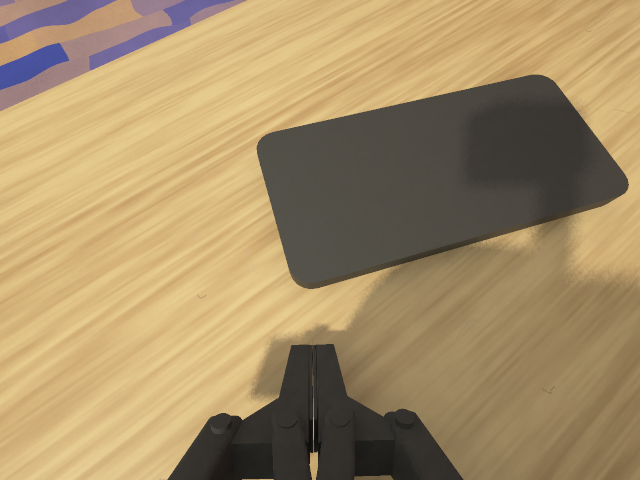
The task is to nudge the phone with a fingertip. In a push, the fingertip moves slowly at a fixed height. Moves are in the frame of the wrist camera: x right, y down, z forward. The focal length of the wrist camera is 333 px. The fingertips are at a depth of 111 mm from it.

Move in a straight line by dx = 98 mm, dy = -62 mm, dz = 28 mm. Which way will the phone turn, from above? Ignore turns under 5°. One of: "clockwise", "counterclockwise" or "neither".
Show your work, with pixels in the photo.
The push goes from (312, 358) to (548, 186).
In the photo, it goes mostly right.
The center of mass is at (436, 169).
The push's line passes below the center of mass.
Pushing right, below the center of mass, turns it counterclockwise.
Answer: counterclockwise
